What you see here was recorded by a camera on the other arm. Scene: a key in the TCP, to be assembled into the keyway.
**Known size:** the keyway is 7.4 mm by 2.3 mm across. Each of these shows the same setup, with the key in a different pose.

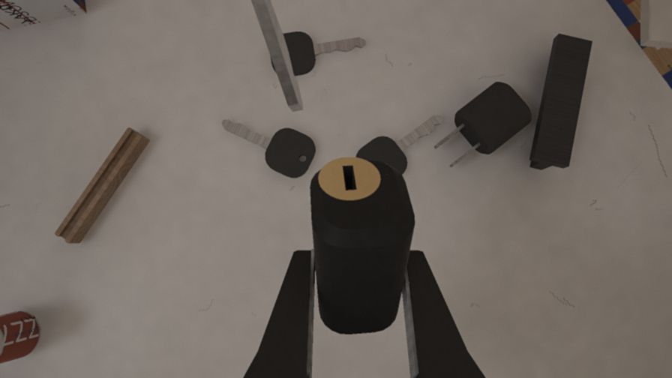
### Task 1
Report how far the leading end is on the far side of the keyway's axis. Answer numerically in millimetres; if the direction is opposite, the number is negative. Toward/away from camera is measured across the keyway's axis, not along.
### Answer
-0.3
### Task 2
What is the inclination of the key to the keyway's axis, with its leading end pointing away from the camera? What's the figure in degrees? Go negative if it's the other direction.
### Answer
1.0
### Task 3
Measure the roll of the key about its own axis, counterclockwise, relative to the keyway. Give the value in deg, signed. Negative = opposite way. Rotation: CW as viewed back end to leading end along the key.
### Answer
0.0
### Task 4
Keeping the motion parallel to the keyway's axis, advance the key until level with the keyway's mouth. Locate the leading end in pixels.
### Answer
(304, 180)

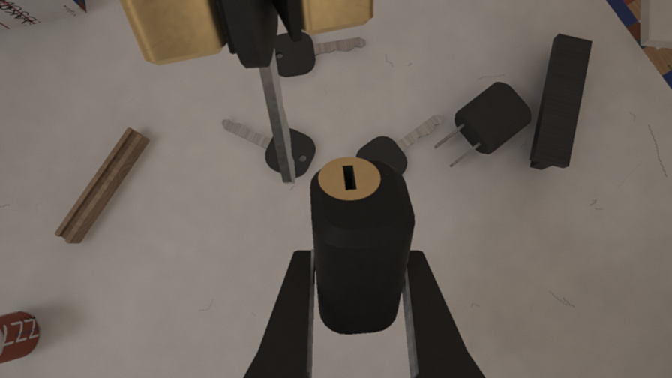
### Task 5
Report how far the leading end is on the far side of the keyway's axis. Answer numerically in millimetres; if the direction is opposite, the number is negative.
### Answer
-0.3
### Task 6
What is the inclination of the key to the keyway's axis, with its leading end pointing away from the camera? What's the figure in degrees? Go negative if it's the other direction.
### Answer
0.2
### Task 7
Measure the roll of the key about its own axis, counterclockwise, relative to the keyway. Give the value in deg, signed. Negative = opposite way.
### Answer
-4.4
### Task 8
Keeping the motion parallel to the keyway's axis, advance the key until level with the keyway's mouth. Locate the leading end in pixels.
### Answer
(290, 181)

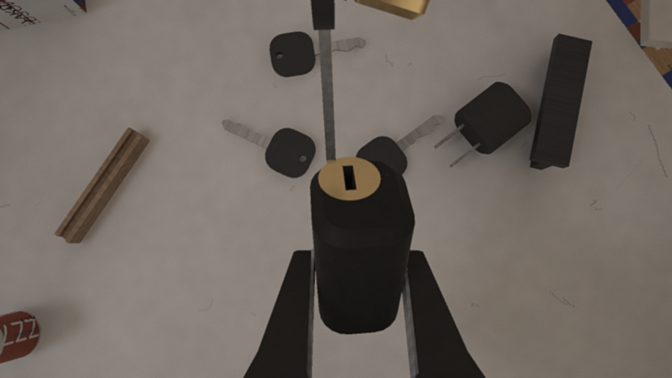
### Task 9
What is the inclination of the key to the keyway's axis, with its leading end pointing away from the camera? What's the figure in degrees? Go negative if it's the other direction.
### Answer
0.1
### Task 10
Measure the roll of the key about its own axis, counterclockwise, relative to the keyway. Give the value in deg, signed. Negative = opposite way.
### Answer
-2.3
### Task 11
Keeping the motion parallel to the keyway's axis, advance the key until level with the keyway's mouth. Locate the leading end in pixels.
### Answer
(331, 177)

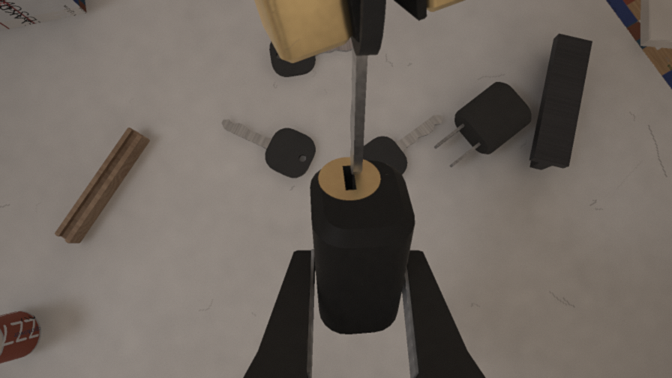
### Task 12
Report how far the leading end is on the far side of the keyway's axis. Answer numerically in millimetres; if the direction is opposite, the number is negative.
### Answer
2.0
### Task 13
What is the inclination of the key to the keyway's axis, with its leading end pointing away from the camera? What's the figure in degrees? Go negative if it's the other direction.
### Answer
0.0
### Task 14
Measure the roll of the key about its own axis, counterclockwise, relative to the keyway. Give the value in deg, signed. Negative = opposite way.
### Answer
0.4
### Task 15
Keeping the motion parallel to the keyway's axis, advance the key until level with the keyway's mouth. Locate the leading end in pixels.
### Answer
(355, 171)

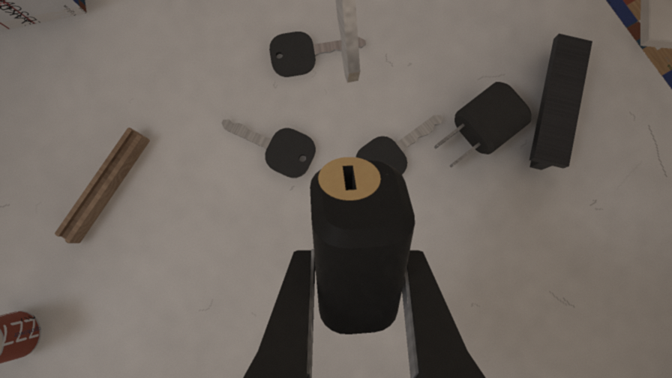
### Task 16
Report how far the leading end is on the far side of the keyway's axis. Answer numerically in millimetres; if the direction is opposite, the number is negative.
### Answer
-1.5
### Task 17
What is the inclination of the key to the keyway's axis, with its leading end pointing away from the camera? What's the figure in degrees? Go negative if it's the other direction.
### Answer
0.0
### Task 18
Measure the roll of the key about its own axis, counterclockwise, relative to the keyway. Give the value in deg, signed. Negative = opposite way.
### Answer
5.6
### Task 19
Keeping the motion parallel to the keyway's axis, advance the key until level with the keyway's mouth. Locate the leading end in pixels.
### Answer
(349, 182)

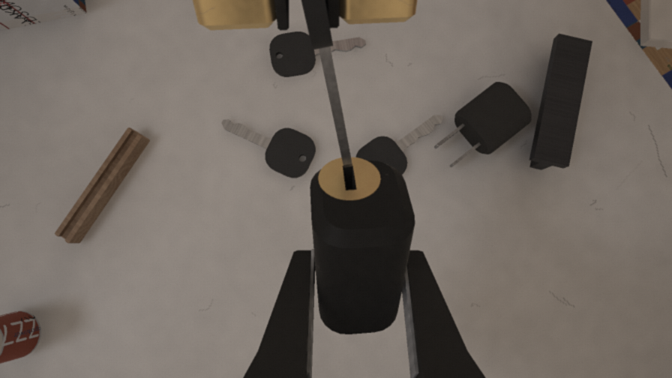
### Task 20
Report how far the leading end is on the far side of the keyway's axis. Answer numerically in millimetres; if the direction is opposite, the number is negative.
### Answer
2.3
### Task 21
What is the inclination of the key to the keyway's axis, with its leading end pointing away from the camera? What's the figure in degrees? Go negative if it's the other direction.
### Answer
1.3
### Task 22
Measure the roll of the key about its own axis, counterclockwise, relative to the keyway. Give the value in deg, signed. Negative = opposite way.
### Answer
0.8
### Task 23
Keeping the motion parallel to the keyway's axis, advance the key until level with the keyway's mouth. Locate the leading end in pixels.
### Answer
(347, 170)
